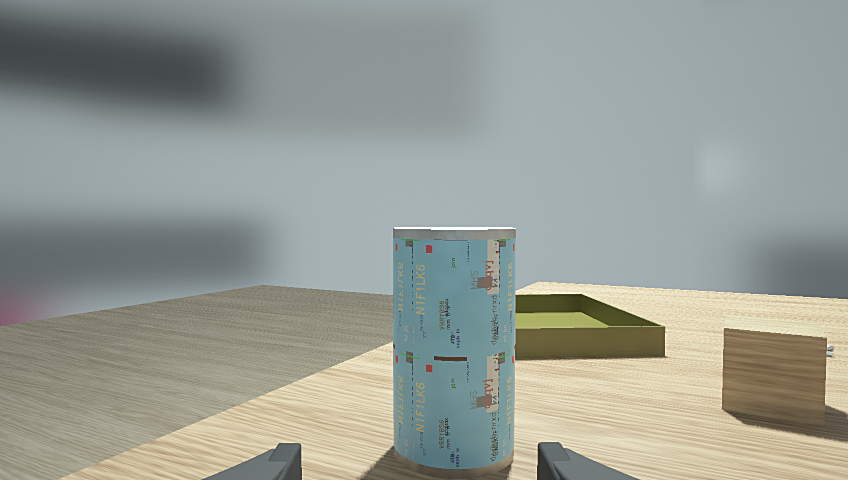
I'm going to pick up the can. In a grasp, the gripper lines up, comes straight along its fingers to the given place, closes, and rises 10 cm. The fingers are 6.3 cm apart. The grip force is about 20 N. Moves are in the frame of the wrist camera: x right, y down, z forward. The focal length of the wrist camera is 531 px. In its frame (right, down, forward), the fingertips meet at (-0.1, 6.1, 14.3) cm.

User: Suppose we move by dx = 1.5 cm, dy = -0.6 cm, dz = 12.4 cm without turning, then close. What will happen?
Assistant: A finger catches its edge, and pushes it aside.

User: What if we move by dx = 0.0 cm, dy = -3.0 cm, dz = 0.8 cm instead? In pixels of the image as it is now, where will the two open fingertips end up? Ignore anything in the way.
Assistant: (308, 350) and (530, 350)

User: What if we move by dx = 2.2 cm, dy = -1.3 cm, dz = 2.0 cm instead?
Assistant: (387, 397) and (593, 397)

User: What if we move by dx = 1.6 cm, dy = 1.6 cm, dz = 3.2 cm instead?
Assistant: (374, 475) and (566, 474)

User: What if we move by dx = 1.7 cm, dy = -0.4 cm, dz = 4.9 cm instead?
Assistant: (381, 397) and (555, 397)
